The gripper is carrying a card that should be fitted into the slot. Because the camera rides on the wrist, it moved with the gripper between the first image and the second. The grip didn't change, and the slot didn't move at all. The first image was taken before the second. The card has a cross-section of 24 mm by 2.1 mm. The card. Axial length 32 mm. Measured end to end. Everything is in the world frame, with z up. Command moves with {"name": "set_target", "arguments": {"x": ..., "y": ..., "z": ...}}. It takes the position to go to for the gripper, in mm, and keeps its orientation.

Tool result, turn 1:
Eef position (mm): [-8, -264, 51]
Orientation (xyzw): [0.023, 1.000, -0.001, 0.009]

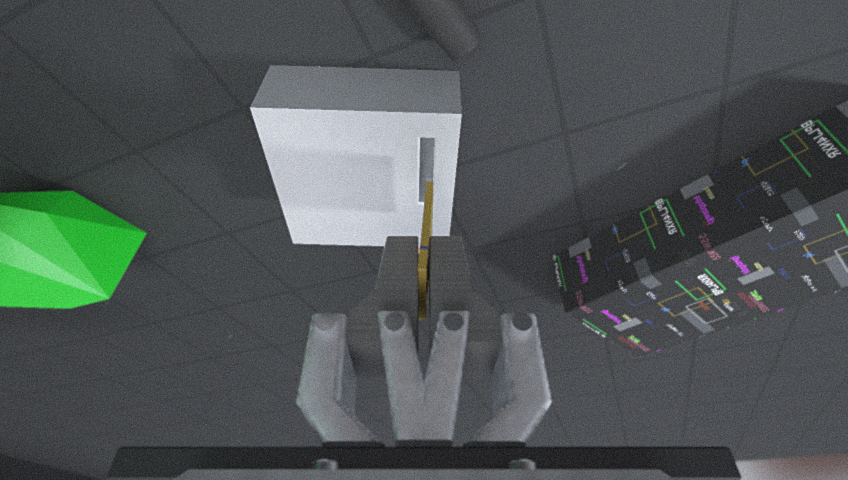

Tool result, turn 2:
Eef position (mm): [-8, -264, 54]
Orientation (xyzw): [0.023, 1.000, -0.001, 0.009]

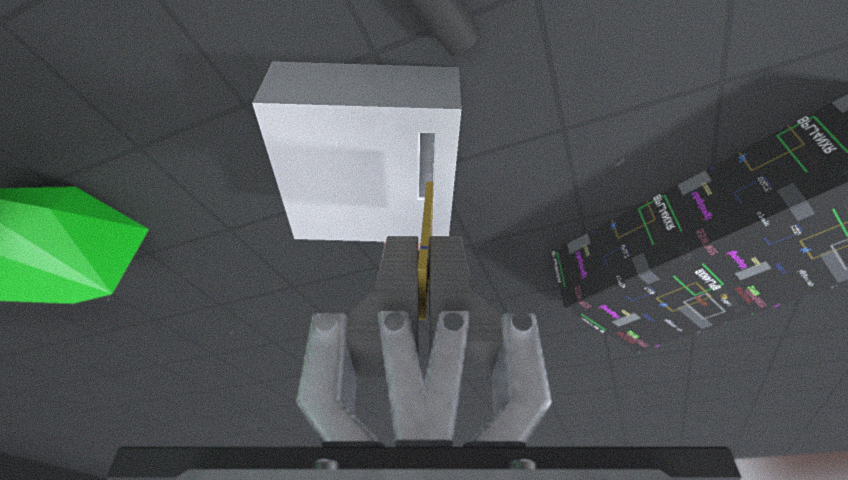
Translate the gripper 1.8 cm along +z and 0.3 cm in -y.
{"name": "set_target", "arguments": {"x": -8, "y": -267, "z": 72}}
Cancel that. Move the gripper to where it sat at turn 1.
{"name": "set_target", "arguments": {"x": -8, "y": -264, "z": 51}}
